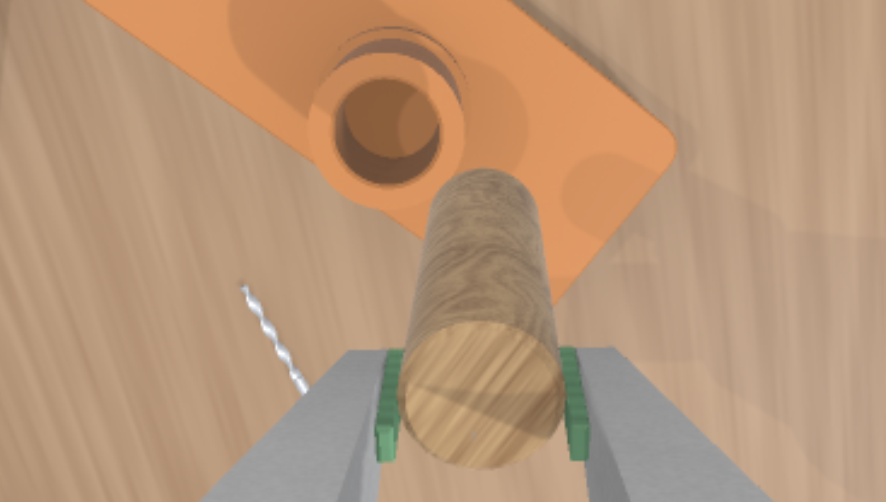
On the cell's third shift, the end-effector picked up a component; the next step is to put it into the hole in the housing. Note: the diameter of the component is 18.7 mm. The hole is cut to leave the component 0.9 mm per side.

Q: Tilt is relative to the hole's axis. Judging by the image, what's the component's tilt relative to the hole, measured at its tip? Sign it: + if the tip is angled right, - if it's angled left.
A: 2.7°

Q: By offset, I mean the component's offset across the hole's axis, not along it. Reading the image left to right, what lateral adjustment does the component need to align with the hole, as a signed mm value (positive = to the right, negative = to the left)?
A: -17.4 mm

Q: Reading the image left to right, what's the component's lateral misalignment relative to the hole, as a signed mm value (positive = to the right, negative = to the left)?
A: +17.4 mm

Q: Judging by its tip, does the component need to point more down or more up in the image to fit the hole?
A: down

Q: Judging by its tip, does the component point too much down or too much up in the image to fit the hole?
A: up

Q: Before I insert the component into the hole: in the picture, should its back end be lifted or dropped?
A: Lifted

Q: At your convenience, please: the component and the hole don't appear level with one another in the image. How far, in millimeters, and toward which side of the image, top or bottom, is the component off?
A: Toward the bottom, 9.2 mm
